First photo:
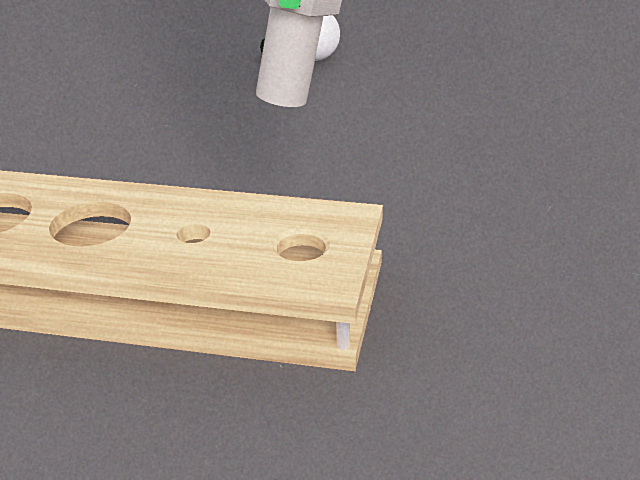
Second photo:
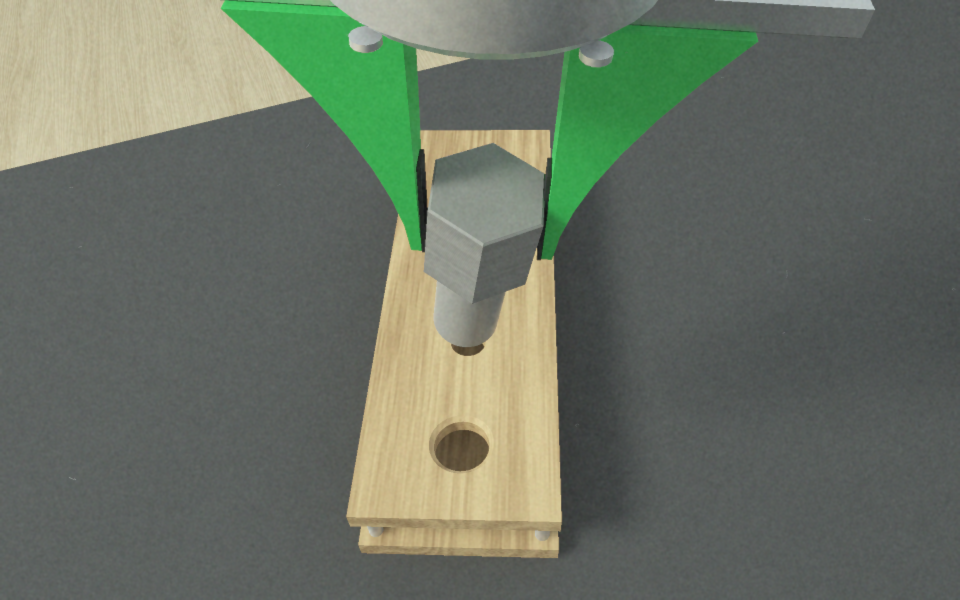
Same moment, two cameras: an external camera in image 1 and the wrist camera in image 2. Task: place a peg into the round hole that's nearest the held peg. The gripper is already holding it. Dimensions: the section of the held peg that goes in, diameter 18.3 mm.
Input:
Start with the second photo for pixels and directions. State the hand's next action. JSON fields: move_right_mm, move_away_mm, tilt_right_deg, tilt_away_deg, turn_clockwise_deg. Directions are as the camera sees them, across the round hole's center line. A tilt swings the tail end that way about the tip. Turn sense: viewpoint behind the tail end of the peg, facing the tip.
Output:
{"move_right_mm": -5.4, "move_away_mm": -5.7, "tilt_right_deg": -7, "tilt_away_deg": 12, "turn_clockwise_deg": 0}
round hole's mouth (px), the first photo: (301, 244)
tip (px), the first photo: (281, 97)
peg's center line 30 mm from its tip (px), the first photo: (296, 14)
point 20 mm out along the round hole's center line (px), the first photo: (299, 200)
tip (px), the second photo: (465, 318)
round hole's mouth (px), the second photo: (461, 443)
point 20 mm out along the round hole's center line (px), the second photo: (457, 412)
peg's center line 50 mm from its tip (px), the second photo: (484, 214)
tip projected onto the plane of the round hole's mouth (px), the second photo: (475, 427)
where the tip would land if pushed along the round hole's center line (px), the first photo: (287, 236)
